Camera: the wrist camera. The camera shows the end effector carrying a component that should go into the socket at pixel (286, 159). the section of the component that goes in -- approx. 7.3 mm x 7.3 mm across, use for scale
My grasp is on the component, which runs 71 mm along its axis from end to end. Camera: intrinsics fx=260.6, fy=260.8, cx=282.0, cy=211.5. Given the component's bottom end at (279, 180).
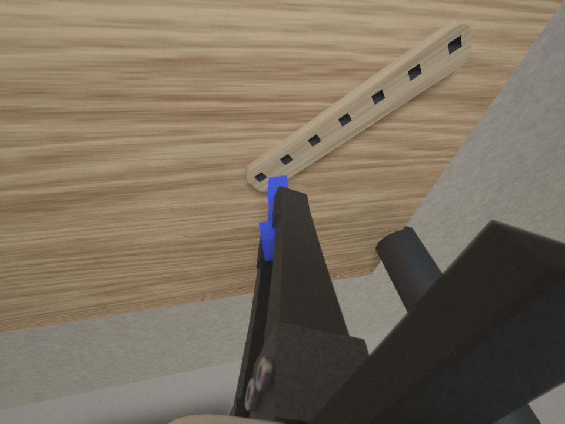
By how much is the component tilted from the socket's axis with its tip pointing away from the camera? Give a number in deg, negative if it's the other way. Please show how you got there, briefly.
Tip at (279, 180)
10 mm back along its center line: (278, 186)
If it were straight, that would be at (282, 190)
The difference has a component of 3.8 px nearer to the camera
At about 1.11 px/mm, that's 3.8 / 1.11 = 3.4 mm
Its rear end leans asin(3.4 / 10) = 20° that way, so its tip points further from the camera
Answer: +20
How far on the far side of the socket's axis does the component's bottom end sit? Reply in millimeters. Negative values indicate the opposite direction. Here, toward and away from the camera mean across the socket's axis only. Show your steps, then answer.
Tip at (279, 180), socket at (286, 159)
Gap along the axis ≈ 25.0 mm
Pushed straight in, it lands at (272, 157)
Its miss has a component of 6.7 px nearer to the camera
Scale that way ≈ 1.08 px/mm
Offset = 6.7 / 1.08 = 6.2 mm
Answer: -6.2
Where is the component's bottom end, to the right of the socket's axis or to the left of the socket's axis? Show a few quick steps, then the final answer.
Tip at (279, 180), socket at (286, 159)
Gap along the axis ≈ 25.0 mm
Pushed straight in, it lands at (272, 157)
Its miss has a component of 12.7 px to the left
Scale that way ≈ 1.37 px/mm
Offset = 12.7 / 1.37 = 9.3 mm
Answer: left
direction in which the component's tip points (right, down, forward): [0.00, -0.52, 0.85]
